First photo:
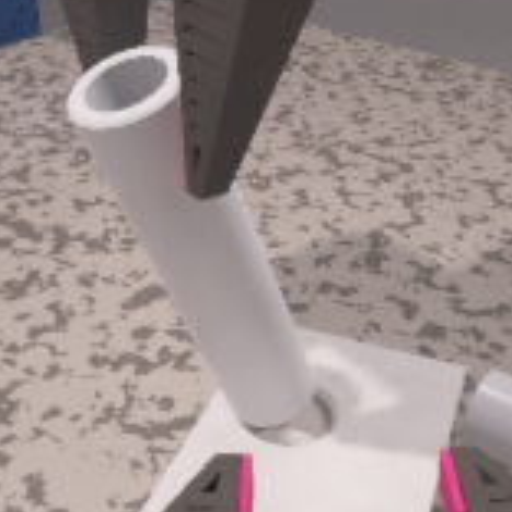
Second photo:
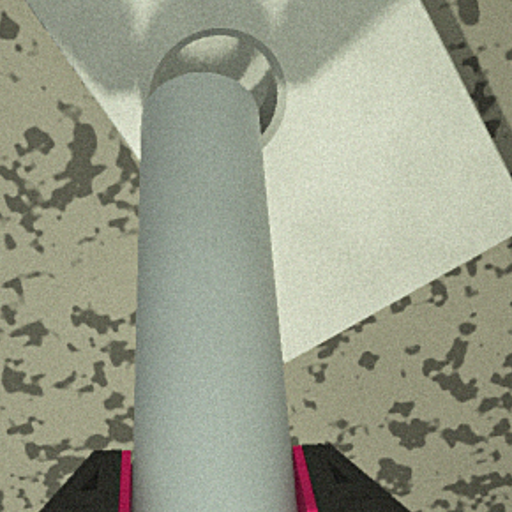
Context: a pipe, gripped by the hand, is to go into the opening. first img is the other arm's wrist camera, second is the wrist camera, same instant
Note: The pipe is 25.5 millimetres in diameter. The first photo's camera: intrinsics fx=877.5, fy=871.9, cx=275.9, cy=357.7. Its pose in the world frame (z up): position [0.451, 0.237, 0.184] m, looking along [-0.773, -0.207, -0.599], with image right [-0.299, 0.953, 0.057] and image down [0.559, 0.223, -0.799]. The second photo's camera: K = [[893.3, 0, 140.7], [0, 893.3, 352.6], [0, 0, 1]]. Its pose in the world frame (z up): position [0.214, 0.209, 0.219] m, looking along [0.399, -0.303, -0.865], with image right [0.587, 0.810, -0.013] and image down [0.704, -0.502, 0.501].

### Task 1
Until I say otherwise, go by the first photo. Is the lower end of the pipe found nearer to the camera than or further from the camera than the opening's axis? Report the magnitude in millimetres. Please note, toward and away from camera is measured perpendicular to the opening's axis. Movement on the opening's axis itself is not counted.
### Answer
Further, 1.2 mm

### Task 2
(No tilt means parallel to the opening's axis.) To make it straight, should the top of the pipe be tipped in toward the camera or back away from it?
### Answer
It should be tipped 15 degrees back away from the camera.

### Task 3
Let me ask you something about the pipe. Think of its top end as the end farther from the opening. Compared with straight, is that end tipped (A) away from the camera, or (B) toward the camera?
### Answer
B

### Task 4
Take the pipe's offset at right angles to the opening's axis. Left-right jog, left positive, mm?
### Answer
-5.0 mm

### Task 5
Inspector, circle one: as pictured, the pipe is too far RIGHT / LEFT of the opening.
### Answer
Left
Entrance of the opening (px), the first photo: [287, 410]
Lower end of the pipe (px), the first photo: [271, 389]
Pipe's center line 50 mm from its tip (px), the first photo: [215, 271]
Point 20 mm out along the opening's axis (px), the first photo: [292, 355]
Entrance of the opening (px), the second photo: [217, 100]
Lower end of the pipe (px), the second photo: [199, 122]
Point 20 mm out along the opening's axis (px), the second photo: [223, 125]
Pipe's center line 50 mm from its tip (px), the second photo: [206, 300]
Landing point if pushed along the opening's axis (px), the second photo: [198, 114]
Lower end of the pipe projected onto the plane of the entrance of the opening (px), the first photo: [270, 406]
